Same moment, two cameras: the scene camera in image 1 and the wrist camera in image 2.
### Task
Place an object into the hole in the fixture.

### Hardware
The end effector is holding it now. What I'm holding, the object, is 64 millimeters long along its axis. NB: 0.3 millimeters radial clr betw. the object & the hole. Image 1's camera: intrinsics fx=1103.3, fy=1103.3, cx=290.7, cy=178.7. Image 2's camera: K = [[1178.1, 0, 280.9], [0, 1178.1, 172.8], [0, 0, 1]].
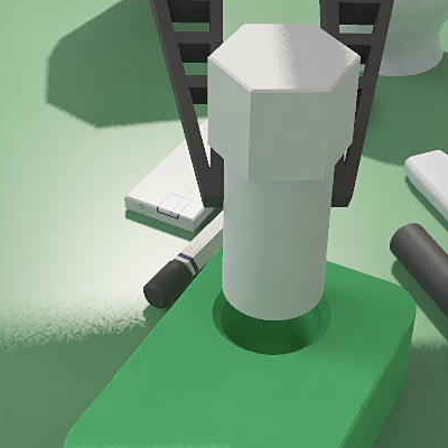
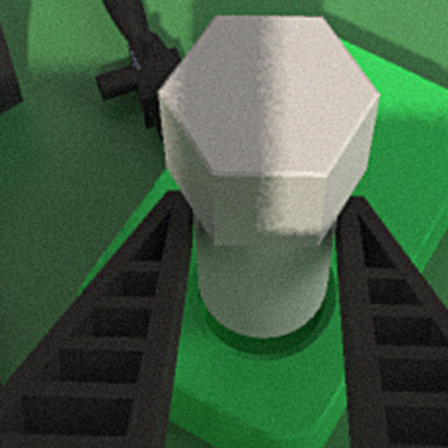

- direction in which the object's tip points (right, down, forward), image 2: [-0.03, 0.50, 0.87]
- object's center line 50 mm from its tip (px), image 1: (281, 112)
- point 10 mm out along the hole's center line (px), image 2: (263, 269)
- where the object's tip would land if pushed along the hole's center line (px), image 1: (271, 310)
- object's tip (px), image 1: (272, 285)
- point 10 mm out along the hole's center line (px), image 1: (273, 282)
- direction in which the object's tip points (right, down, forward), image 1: [-0.05, 0.81, 0.59]
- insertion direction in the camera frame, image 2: [-0.03, 0.50, 0.87]

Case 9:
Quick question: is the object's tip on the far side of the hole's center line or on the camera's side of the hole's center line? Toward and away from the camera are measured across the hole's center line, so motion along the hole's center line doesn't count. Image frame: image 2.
camera's side

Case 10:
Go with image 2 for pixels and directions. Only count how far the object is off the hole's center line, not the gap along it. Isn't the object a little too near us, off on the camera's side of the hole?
Yes
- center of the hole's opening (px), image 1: (271, 312)
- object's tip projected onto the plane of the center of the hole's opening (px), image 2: (262, 294)
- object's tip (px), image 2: (262, 277)
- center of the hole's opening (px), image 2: (262, 291)
